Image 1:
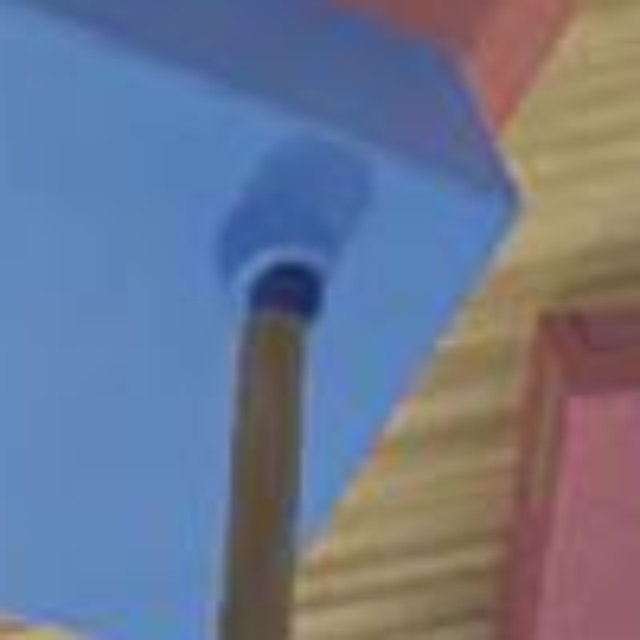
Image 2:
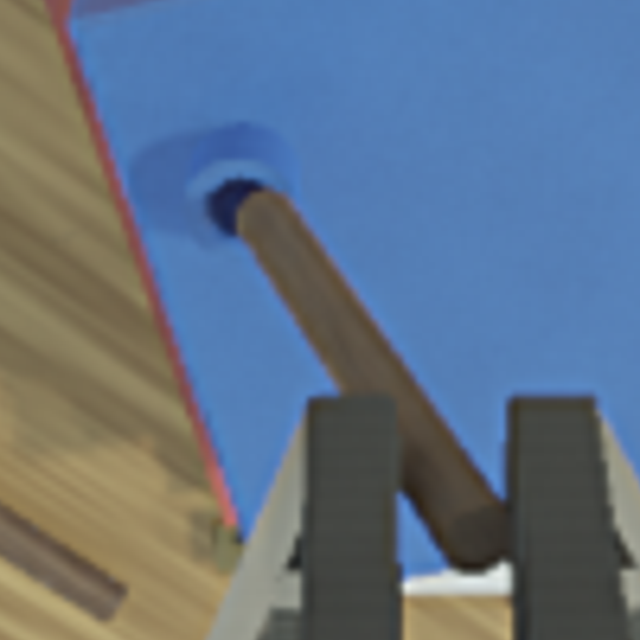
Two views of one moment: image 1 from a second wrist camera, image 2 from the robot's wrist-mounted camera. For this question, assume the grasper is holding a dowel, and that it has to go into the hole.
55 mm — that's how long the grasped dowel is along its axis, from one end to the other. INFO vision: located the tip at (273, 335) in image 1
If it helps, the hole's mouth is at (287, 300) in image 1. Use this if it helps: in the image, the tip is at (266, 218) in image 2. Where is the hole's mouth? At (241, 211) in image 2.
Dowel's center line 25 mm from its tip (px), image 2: (349, 343)
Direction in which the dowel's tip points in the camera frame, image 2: [-0.29, -0.44, 0.85]
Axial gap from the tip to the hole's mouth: 2 mm
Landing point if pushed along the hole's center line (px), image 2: (267, 208)
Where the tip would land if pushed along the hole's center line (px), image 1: (270, 322)

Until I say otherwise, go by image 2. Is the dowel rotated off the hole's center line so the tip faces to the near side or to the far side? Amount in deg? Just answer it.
3.8° to the far side

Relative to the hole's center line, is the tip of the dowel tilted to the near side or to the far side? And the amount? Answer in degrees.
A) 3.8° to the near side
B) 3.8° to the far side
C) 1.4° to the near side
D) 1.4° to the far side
B

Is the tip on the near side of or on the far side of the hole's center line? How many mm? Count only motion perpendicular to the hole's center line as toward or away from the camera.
1 mm to the near side
